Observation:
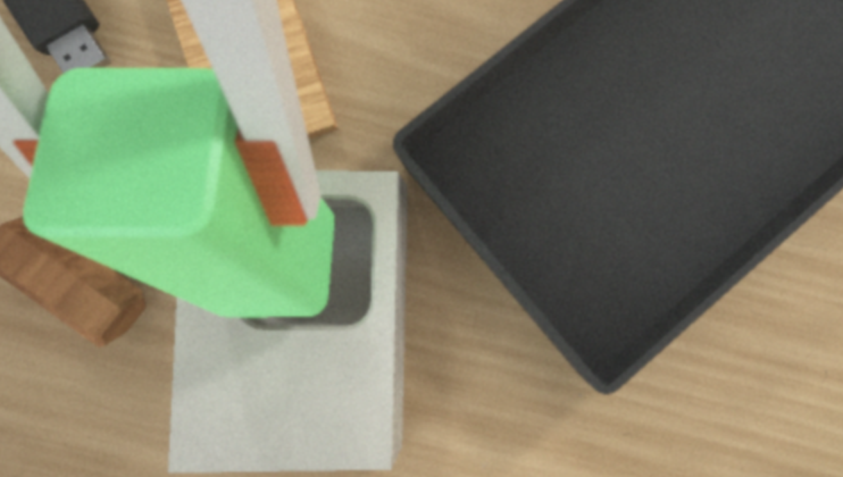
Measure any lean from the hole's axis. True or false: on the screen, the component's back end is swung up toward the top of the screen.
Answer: True
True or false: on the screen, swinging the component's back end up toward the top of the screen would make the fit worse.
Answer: True
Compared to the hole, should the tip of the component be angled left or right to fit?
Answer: Left.
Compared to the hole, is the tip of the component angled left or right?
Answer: Right.
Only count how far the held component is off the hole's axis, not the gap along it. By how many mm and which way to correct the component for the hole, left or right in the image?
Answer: 7 mm right
